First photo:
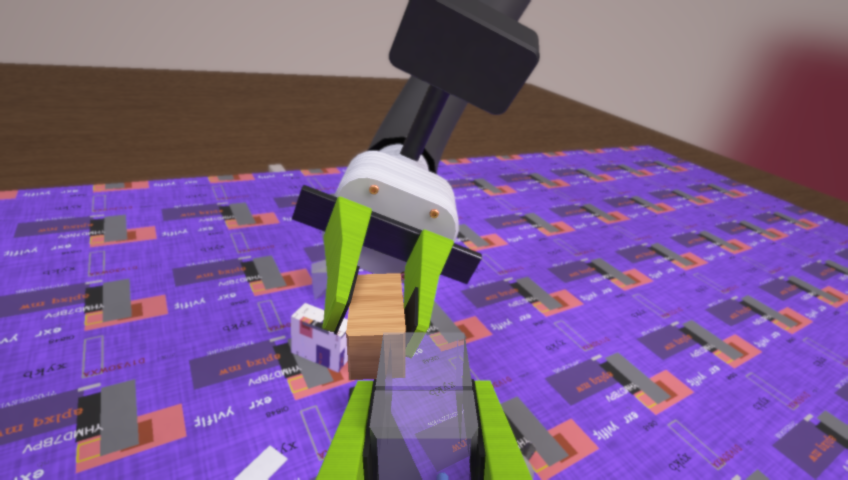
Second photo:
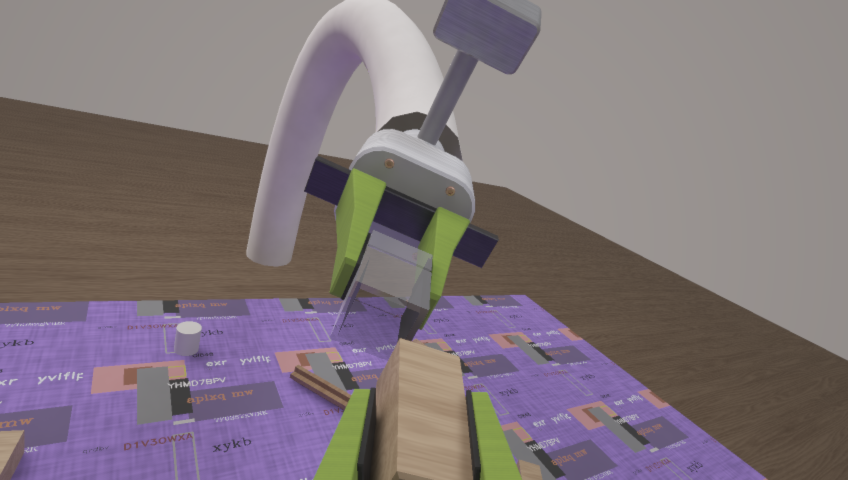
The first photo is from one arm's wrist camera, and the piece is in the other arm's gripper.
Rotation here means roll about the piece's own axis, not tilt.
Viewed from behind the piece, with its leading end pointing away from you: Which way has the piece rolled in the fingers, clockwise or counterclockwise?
clockwise

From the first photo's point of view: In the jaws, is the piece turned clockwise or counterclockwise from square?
counterclockwise

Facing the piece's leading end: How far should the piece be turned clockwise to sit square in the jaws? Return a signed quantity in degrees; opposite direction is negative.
22

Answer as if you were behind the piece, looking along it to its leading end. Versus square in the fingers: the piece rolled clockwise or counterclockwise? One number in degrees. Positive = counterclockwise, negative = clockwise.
-22

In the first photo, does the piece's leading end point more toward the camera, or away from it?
toward
